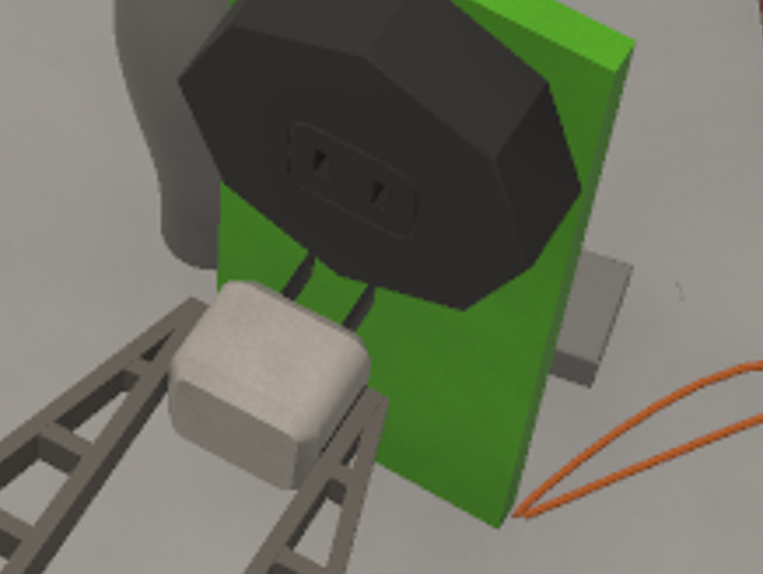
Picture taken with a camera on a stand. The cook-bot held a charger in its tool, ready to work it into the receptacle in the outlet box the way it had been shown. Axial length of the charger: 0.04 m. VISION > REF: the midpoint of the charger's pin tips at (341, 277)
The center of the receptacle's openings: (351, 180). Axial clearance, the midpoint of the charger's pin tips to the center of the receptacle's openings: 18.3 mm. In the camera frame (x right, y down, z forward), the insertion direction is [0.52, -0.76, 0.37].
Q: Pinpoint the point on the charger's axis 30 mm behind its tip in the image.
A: (260, 396)

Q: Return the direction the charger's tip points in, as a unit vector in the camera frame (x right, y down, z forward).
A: [0.50, -0.74, 0.44]

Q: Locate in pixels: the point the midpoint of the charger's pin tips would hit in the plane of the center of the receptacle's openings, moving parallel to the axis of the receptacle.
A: (391, 204)

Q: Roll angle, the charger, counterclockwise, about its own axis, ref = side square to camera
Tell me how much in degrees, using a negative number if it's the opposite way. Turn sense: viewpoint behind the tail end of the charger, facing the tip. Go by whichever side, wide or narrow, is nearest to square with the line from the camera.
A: 13

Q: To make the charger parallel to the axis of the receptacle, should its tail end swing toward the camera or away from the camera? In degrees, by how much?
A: away, 4°

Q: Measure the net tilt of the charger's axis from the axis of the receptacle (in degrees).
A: 4°
